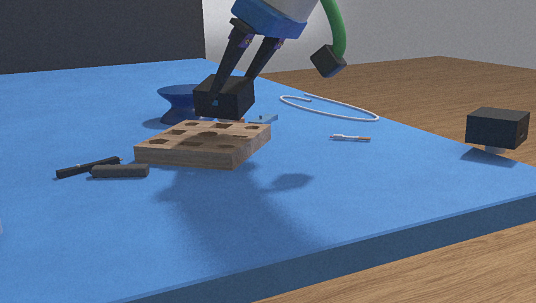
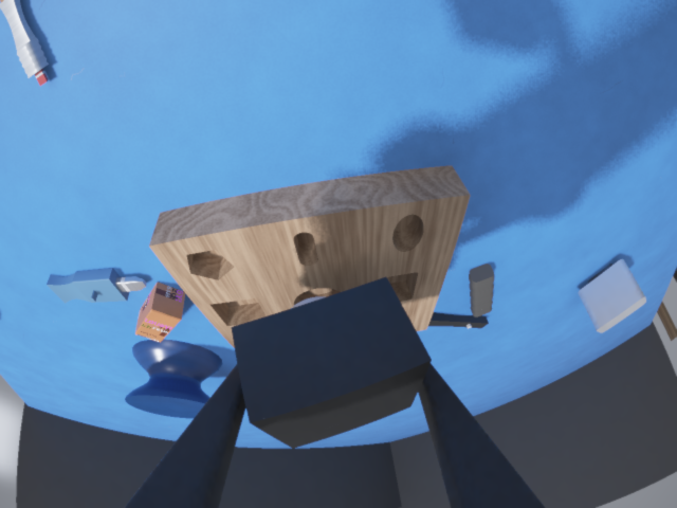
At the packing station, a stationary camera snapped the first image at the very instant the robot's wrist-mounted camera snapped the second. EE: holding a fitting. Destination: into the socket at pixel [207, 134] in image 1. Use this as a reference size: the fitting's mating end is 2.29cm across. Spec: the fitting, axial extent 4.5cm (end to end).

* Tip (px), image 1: (226, 118)
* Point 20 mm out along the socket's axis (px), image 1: (205, 118)
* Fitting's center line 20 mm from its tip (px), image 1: (225, 103)
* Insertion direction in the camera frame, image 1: [0.03, 0.95, 0.30]
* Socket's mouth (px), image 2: (319, 302)
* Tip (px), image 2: (311, 313)
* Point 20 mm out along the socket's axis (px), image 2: (323, 338)
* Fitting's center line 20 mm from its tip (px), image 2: (326, 356)
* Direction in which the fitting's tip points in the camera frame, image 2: [-0.32, -0.69, 0.65]
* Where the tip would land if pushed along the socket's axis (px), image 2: (307, 273)
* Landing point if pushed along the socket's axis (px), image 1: (227, 135)
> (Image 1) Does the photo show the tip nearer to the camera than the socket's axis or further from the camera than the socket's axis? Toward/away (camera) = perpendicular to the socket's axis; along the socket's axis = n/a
Nearer
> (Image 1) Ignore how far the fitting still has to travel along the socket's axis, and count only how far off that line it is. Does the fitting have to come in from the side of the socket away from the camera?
No
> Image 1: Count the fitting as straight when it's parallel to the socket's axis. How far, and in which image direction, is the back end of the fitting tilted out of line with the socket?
2° to the left
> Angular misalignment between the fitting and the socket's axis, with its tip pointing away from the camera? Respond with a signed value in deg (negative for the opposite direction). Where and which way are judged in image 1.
12
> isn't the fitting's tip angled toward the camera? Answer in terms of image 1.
no
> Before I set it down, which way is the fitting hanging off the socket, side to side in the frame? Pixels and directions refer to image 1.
Right
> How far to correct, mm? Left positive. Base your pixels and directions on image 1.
24.3 mm
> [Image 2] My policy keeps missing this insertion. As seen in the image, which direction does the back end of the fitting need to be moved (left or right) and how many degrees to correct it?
Left, 11 degrees
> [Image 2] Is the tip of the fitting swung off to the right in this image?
No.
